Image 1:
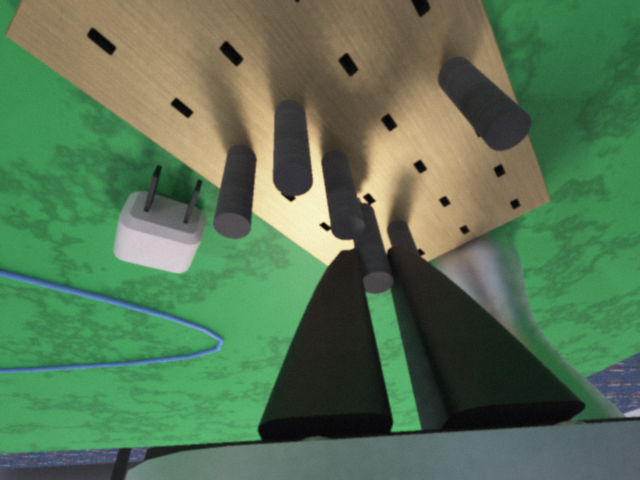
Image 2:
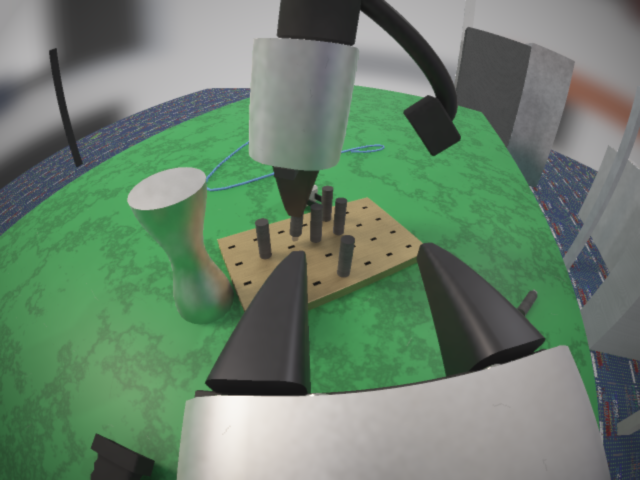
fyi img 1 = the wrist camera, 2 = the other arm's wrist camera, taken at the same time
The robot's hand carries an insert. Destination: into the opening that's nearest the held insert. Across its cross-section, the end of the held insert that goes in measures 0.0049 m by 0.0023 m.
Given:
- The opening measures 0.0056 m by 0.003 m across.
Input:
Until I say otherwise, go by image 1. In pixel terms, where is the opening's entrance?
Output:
[369, 198]
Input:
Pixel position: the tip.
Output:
[358, 201]
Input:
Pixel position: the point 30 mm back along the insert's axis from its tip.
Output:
[372, 263]
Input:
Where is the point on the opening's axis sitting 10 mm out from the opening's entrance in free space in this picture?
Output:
[374, 217]
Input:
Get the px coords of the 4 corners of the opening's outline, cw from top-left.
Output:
[361, 196], [368, 192], [376, 201], [370, 205]
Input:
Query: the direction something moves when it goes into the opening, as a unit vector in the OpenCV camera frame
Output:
[-0.08, -0.73, 0.68]
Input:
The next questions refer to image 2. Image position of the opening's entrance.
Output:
[291, 247]
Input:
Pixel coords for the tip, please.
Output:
[295, 240]
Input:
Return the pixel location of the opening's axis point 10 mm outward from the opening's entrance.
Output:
[291, 236]
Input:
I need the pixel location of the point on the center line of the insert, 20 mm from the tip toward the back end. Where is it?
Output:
[296, 219]
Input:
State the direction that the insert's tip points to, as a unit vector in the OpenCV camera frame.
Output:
[-0.12, 0.78, 0.62]
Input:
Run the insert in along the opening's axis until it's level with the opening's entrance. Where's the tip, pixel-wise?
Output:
[295, 243]
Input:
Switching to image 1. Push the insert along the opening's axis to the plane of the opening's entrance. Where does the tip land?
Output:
[357, 196]
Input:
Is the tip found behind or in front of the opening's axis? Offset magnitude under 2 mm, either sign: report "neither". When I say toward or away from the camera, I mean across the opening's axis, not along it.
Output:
in front
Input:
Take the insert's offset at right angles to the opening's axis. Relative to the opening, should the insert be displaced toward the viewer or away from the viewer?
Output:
Away from the viewer
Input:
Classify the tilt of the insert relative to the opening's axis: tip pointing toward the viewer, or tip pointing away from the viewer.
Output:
away
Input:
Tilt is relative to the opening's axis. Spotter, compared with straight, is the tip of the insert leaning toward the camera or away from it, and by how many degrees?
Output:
Away from the camera, 5°
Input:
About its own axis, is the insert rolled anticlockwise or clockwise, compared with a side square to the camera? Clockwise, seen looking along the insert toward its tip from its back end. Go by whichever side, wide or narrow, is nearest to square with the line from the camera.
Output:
anticlockwise
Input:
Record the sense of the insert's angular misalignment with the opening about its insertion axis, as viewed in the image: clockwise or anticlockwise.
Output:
clockwise
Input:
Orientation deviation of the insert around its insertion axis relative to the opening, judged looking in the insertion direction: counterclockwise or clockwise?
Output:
clockwise
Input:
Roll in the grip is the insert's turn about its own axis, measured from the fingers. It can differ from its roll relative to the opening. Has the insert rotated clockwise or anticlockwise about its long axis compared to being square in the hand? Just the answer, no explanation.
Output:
anticlockwise
